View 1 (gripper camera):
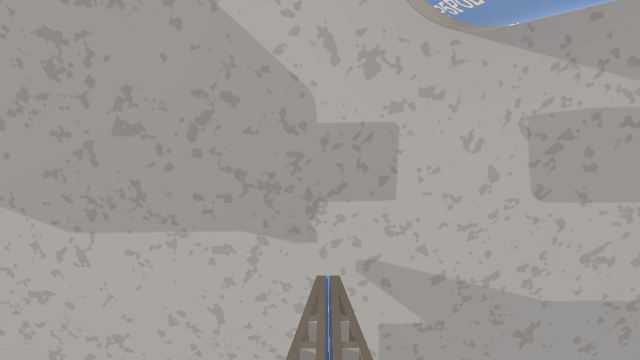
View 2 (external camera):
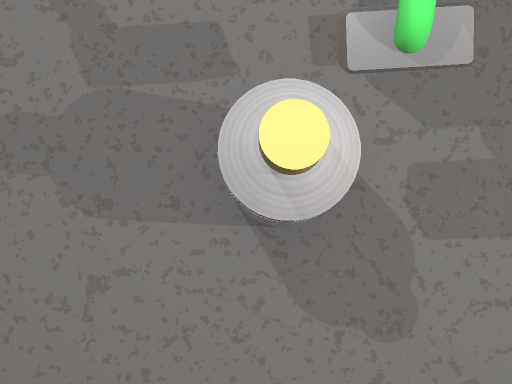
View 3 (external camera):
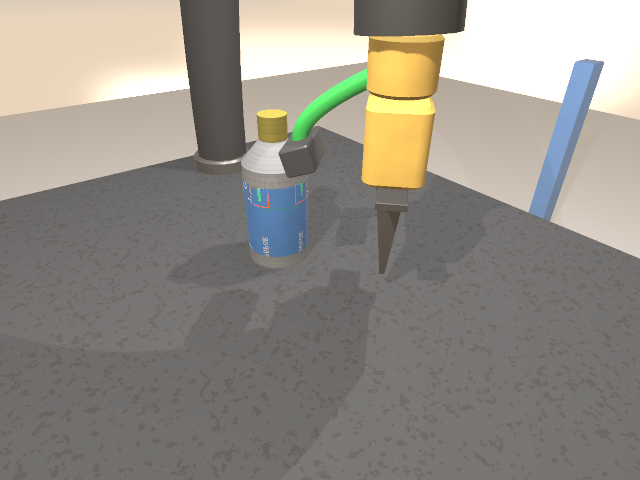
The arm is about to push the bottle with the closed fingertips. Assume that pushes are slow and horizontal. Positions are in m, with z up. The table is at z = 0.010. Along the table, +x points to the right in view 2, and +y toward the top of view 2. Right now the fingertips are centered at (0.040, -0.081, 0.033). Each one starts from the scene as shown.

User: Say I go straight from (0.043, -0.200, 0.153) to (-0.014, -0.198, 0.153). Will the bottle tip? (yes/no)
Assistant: yes

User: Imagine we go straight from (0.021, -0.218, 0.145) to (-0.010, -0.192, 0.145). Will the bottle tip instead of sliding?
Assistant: Yes
